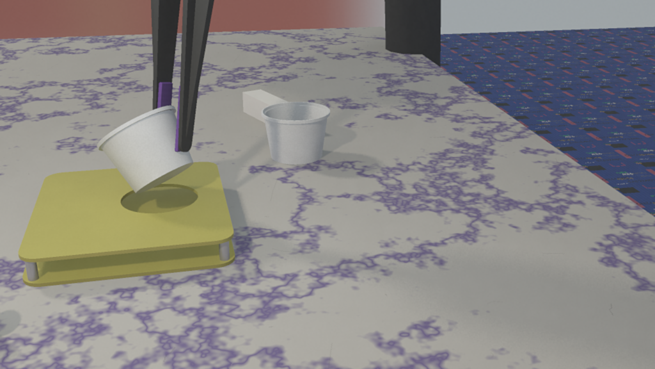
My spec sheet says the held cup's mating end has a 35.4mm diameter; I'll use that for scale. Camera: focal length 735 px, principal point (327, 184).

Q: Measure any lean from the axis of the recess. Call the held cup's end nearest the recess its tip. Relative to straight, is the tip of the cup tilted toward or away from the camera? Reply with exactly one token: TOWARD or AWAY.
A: TOWARD

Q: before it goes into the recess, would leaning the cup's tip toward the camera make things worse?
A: yes

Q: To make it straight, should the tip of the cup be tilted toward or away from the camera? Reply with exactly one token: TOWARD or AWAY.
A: AWAY

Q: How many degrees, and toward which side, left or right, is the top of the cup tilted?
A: 23 degrees, left

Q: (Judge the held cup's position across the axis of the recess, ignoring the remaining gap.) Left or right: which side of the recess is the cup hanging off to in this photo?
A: right

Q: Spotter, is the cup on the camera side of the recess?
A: No

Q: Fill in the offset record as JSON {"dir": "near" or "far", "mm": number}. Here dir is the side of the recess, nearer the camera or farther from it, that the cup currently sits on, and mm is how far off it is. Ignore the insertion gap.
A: {"dir": "far", "mm": 3}
